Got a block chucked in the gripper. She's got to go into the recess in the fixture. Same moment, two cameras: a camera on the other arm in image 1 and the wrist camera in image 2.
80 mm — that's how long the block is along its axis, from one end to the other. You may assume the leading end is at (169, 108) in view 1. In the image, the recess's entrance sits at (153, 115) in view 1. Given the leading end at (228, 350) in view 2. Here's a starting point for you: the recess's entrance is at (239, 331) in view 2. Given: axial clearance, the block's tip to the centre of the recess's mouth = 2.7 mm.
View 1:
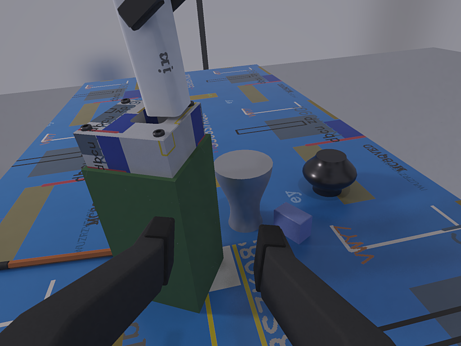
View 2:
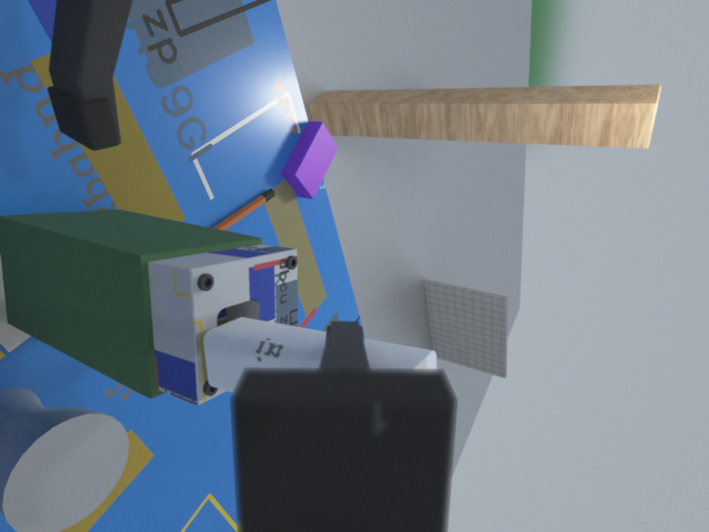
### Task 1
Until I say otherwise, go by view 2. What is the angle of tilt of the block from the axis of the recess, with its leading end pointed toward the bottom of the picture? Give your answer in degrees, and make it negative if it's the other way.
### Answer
2
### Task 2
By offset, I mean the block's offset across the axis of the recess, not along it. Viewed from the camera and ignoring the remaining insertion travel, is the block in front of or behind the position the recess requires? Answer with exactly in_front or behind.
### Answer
in_front
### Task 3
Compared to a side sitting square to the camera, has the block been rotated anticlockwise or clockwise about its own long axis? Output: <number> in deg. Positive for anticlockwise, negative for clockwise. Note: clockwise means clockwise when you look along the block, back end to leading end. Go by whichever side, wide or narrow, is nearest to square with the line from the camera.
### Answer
30
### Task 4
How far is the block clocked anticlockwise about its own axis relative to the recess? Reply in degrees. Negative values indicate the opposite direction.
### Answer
3
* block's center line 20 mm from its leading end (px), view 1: (161, 76)
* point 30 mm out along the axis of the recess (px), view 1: (141, 65)
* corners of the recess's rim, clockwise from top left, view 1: (127, 122), (147, 106), (178, 108), (161, 124)
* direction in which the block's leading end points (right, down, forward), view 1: [0.11, 0.80, 0.60]
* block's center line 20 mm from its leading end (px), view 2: (267, 360)
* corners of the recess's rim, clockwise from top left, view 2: (216, 310), (259, 297), (260, 349), (218, 367)
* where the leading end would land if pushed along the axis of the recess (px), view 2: (223, 349)
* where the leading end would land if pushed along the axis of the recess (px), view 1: (170, 112)
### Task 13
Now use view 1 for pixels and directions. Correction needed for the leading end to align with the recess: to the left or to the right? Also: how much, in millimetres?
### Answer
10 mm left
